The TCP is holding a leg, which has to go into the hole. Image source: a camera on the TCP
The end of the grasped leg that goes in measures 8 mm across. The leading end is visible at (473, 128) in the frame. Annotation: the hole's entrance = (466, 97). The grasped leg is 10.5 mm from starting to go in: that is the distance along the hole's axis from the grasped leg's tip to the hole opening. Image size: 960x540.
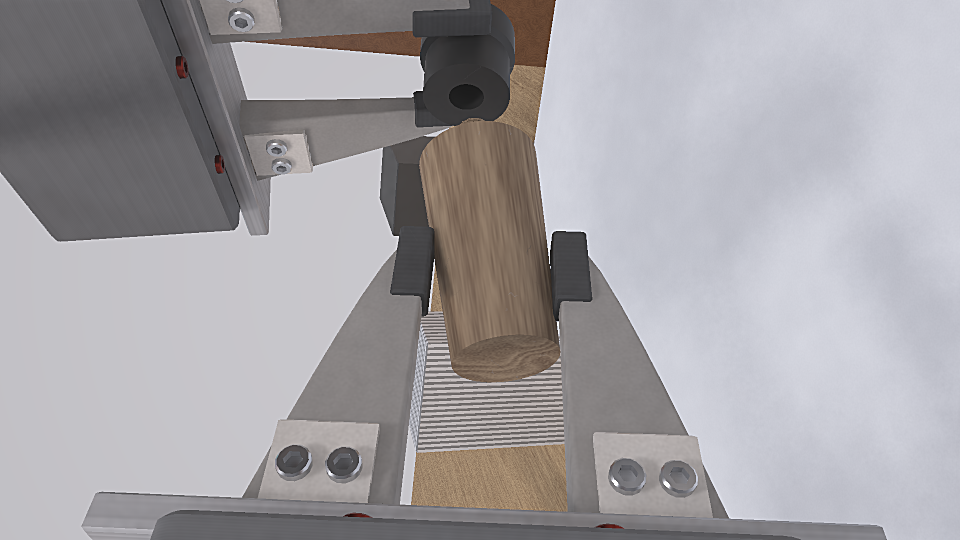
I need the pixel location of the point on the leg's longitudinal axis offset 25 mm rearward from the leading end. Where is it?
(484, 207)
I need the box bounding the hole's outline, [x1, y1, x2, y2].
[448, 84, 483, 109]
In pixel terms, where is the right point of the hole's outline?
(483, 97)
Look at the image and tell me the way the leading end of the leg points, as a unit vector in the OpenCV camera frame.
[-0.10, -0.85, 0.52]
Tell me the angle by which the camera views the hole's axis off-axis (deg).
44.9 degrees
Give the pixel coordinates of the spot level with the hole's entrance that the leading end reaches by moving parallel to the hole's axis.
(473, 97)
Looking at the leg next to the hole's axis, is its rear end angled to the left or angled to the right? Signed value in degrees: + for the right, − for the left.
+6.9
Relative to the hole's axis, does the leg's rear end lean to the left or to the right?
Right
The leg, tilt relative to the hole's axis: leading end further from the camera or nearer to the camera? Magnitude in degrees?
Further, 0.6 degrees
